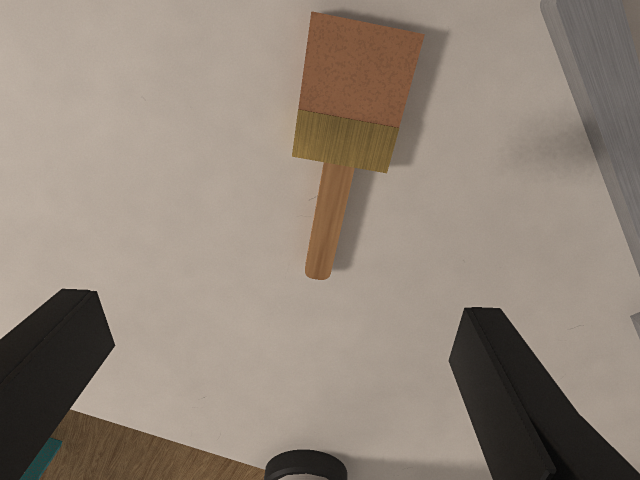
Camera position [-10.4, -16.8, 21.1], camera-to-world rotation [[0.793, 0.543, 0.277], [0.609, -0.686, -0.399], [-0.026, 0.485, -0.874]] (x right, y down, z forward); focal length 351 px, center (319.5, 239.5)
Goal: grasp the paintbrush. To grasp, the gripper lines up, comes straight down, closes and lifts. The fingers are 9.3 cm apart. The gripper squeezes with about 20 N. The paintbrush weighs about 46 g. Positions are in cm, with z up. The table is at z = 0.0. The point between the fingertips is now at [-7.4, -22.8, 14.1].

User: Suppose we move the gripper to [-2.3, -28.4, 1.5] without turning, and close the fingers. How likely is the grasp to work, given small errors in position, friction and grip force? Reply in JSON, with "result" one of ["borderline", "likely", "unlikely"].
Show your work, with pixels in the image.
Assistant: Open fingertips: [250, 279] and [386, 285]
Their height above the table: 1.5 cm
Way in: clear.
Between the pads: nothing. They close 0.3 cm short of it.
Answer: {"result": "unlikely"}

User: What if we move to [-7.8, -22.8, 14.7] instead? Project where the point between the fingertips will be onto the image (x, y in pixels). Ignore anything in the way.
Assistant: [265, 336]

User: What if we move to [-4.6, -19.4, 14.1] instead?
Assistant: [449, 299]

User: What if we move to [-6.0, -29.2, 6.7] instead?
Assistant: [250, 312]
